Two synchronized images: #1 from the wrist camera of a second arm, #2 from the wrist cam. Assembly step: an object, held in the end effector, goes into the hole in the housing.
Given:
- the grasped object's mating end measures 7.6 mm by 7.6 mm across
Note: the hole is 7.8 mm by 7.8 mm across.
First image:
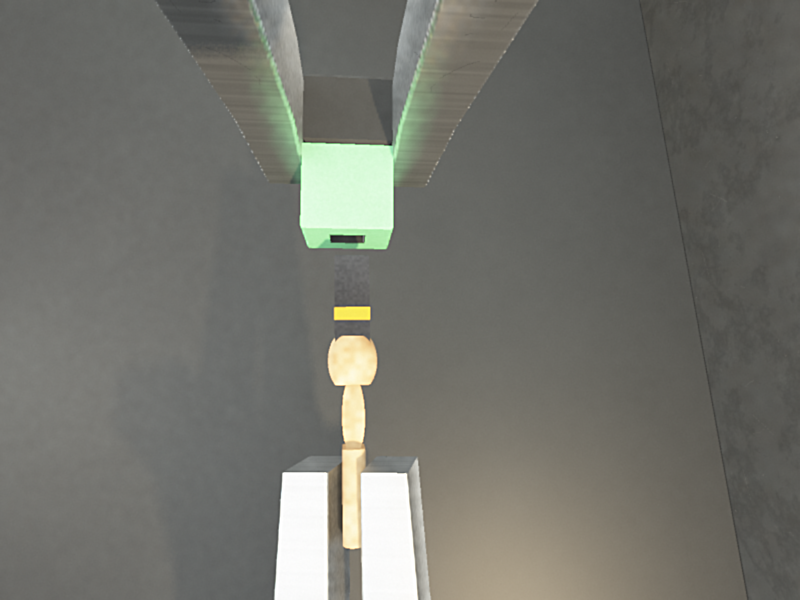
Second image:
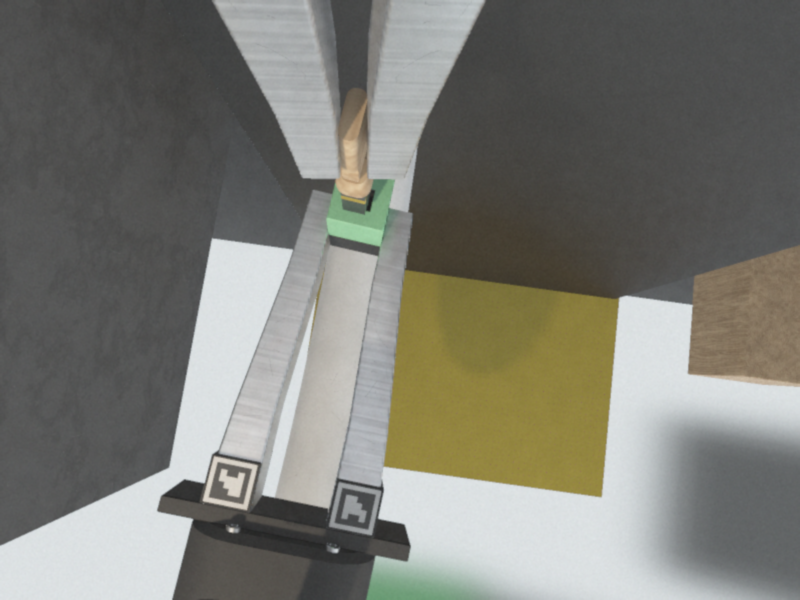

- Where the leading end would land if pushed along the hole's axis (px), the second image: (356, 207)
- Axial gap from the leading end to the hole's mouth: 5.4 mm
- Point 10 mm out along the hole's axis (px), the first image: (347, 281)
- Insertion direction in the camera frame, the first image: [0.00, -0.99, 0.13]
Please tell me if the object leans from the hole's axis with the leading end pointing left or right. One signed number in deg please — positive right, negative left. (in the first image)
-1
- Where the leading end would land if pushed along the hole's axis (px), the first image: (351, 235)
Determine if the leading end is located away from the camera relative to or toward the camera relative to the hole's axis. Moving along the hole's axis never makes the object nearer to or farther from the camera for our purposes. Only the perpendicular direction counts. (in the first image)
Toward
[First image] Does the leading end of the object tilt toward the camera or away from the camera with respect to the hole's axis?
Away
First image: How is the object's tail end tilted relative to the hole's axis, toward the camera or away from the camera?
Toward
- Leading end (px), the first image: (351, 258)
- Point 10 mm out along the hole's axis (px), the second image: (361, 187)
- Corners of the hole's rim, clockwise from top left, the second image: (352, 185), (374, 190), (369, 211), (347, 206)
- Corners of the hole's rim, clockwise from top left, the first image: (330, 234), (364, 235), (363, 243), (331, 242)
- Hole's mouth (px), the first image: (347, 239)
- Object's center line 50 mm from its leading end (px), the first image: (353, 488)
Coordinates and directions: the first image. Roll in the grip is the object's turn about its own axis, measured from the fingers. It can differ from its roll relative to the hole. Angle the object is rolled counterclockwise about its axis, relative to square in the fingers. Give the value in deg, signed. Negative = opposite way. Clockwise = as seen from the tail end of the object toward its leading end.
-14
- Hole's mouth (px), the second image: (361, 198)
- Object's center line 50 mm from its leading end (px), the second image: (353, 134)
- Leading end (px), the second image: (356, 201)
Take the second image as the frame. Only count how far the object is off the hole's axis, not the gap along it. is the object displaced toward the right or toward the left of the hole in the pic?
toward the left
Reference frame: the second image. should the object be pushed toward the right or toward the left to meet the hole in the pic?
toward the right
